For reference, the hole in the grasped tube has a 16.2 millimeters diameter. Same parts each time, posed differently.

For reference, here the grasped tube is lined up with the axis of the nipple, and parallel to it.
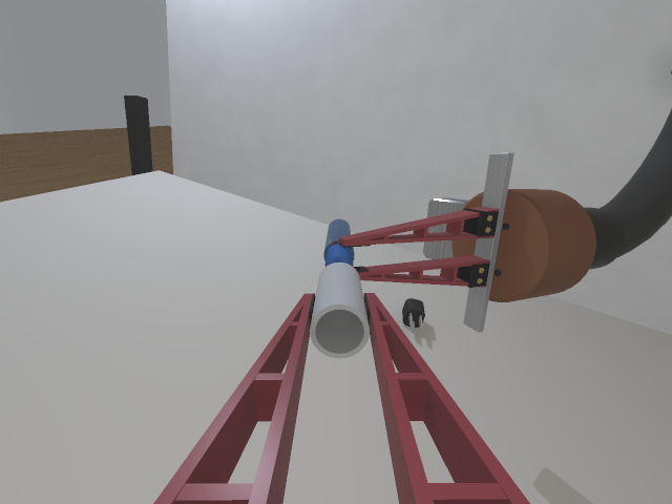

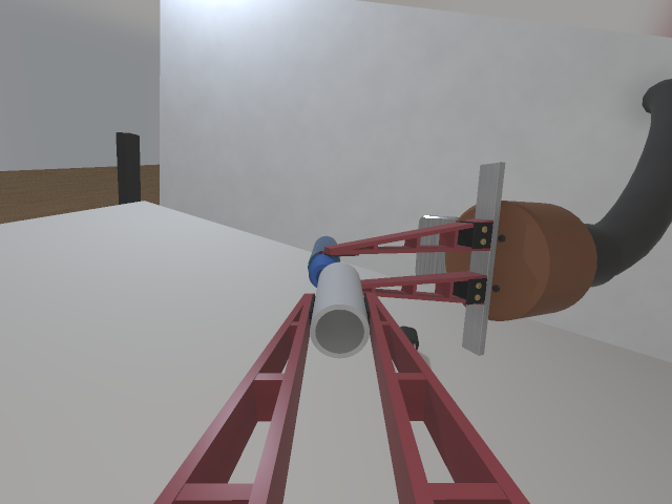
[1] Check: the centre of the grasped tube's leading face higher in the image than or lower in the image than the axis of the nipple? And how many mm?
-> 1.6 mm lower
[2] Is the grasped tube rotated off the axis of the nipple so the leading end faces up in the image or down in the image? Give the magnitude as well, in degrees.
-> 6.5 degrees up
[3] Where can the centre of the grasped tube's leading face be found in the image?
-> (339, 282)
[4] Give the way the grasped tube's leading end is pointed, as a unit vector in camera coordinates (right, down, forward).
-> [0.00, -0.26, 0.97]

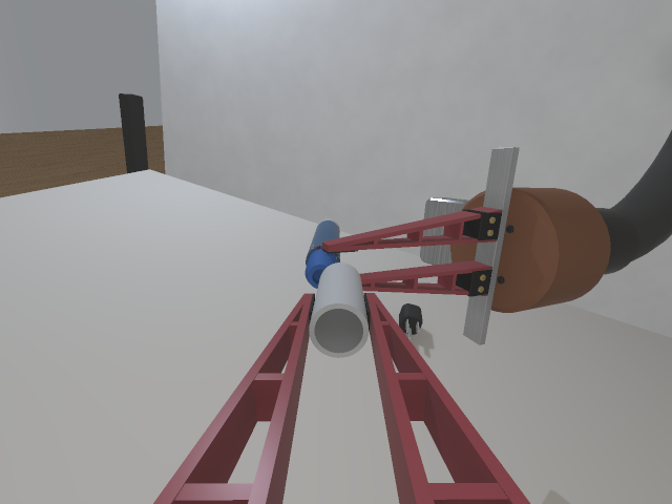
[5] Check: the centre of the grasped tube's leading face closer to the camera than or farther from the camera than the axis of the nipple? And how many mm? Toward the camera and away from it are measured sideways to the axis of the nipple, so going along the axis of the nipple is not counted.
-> 1.9 mm farther
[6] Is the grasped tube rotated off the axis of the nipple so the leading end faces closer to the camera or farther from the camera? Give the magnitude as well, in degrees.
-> 0.5 degrees farther
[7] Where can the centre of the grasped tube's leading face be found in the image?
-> (340, 282)
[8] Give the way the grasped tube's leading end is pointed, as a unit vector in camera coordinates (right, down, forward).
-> [0.02, -0.25, 0.97]

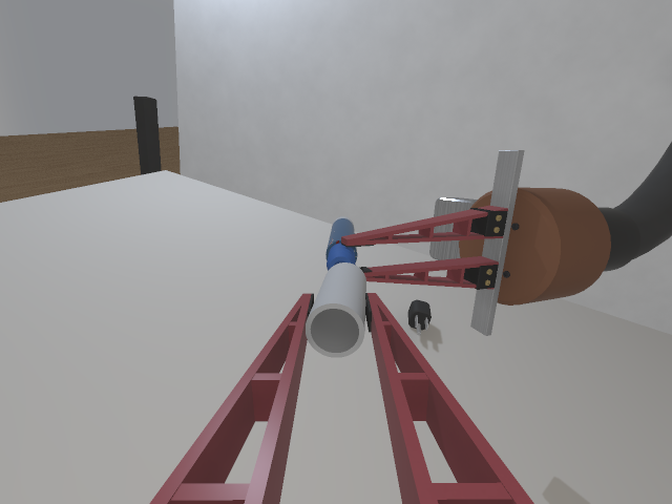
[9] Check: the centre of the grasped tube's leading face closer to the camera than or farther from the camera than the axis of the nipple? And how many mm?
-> 1.7 mm farther
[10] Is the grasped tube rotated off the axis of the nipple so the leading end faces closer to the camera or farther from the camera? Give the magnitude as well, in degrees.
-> 0.3 degrees farther
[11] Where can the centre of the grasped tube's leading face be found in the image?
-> (345, 282)
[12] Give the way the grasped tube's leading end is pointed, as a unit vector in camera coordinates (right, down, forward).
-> [0.10, -0.25, 0.96]

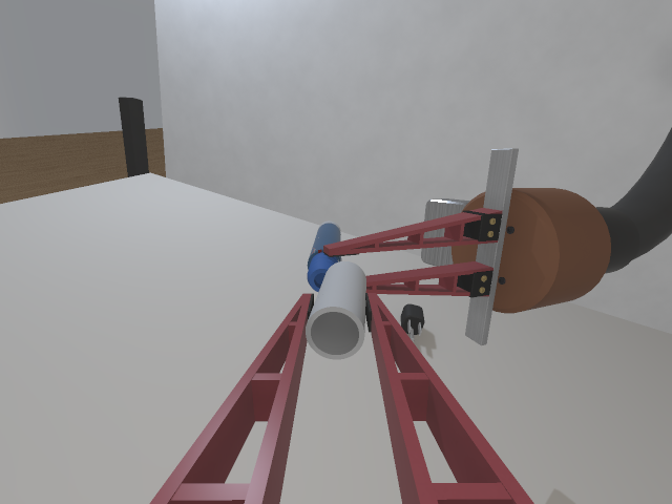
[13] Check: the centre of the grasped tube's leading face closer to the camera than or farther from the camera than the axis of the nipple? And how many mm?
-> 0.9 mm closer
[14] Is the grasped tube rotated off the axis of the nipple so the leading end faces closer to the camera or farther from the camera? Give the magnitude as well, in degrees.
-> 1.9 degrees closer
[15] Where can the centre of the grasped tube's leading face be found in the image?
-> (345, 280)
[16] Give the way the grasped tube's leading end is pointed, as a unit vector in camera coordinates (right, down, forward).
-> [0.10, -0.28, 0.95]

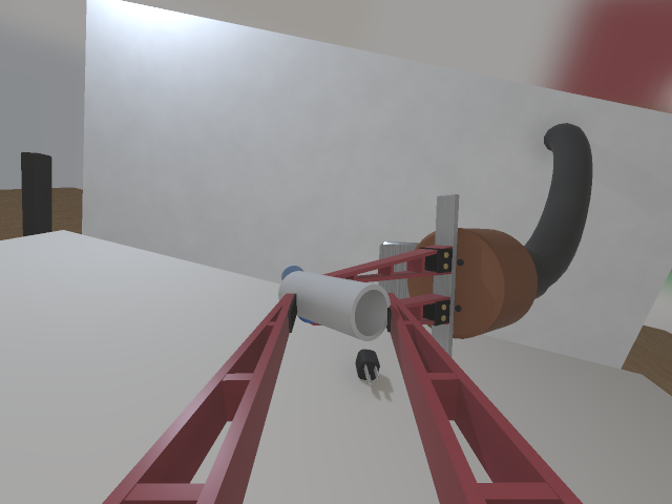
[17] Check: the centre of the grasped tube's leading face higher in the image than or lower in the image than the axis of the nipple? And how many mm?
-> 10.2 mm higher
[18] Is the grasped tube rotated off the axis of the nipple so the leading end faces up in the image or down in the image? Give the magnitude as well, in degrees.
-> 0.2 degrees down
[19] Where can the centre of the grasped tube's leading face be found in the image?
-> (297, 292)
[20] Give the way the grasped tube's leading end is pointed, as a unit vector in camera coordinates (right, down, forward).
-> [-0.64, -0.06, 0.77]

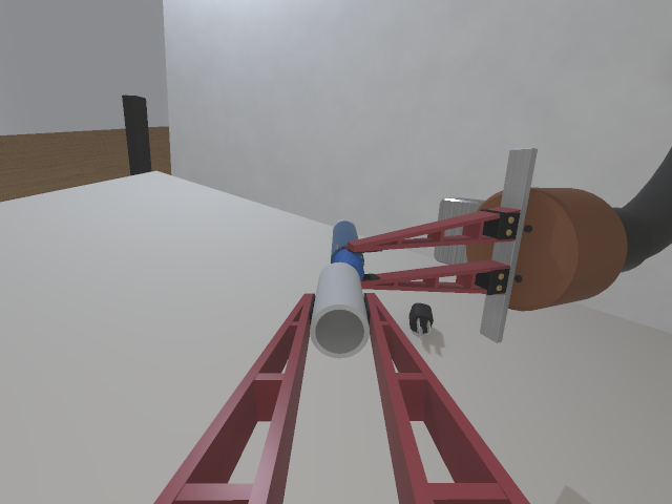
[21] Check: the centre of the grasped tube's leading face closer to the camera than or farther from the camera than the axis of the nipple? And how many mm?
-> 1.2 mm farther
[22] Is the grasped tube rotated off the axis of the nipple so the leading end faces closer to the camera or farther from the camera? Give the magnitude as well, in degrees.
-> 0.0 degrees
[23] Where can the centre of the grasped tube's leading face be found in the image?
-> (339, 282)
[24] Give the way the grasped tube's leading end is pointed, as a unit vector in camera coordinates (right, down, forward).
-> [0.00, -0.26, 0.97]

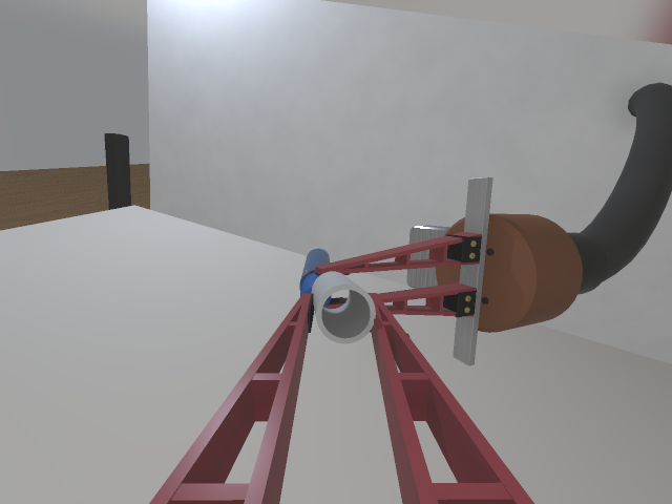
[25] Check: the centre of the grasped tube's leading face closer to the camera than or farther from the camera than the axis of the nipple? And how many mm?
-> 4.5 mm closer
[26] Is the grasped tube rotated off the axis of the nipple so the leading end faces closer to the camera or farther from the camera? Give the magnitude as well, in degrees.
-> 7.1 degrees farther
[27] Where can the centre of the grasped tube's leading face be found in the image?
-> (332, 292)
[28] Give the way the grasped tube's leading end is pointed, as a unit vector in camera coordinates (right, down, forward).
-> [-0.11, -0.03, 0.99]
